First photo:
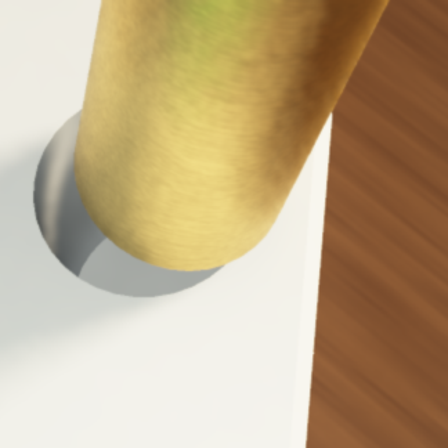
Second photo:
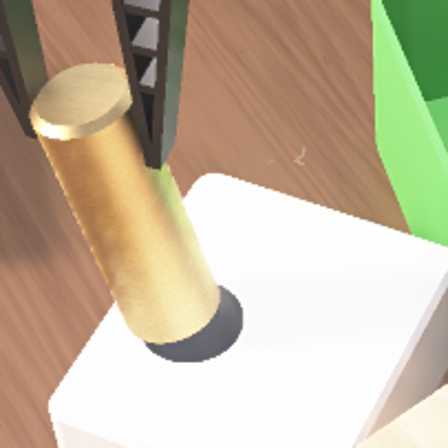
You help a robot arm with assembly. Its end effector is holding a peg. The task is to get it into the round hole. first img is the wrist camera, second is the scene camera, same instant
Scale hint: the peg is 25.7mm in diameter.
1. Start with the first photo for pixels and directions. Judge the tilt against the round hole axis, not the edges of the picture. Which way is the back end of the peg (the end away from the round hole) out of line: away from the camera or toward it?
Toward it
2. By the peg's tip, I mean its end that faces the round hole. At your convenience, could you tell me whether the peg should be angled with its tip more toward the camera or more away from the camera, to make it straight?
Toward
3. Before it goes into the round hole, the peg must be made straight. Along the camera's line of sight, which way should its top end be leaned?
Away from the camera
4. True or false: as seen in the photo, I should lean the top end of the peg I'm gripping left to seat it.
True
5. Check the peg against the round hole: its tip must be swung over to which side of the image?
Right
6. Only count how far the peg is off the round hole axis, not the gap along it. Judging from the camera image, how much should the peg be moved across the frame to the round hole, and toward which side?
4.3 mm toward the left
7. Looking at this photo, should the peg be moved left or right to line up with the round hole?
It should be moved left.
